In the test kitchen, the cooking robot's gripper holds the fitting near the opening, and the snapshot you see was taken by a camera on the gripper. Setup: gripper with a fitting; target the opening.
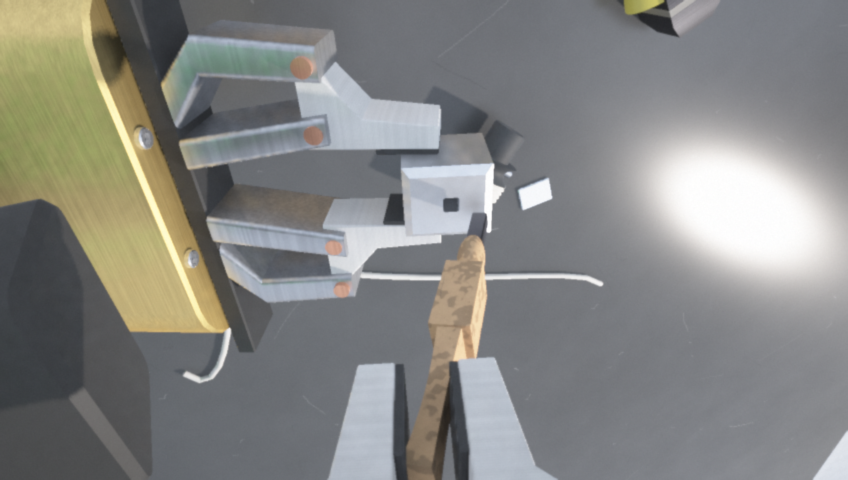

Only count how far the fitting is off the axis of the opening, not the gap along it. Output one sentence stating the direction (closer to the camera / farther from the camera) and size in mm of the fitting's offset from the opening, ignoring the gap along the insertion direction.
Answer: The fitting is 4 mm farther from the camera.

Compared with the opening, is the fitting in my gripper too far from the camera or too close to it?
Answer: It's too far from the camera.

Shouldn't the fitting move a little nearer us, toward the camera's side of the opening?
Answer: Yes

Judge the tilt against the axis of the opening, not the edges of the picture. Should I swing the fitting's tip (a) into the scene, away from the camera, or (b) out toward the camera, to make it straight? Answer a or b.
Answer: a

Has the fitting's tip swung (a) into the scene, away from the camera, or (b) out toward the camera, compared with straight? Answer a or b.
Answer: b

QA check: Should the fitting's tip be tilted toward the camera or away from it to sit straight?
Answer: The tip should be tilted 2° away from the camera.

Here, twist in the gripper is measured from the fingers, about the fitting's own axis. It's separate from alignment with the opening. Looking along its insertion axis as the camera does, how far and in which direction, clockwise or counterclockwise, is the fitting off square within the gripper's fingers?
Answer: It's 7° counterclockwise off square in the fingers.

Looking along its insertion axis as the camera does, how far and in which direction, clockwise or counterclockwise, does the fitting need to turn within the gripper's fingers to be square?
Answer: It needs to turn 7° clockwise in the fingers.

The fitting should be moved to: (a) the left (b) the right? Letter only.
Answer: a

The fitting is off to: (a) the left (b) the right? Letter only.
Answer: b

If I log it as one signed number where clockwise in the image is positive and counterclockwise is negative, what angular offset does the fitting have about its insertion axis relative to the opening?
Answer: -7°

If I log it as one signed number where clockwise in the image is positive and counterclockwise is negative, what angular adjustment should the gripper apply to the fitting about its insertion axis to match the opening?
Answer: 7°

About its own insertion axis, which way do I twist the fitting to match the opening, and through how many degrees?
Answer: Clockwise, through 7 degrees.

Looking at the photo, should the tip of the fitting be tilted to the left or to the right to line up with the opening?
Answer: To the left.
